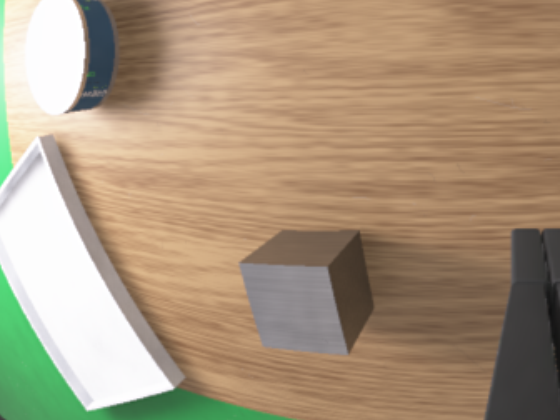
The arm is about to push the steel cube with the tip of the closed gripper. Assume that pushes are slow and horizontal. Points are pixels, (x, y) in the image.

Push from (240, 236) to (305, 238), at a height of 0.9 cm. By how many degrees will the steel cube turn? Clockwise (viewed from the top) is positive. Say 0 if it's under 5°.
32
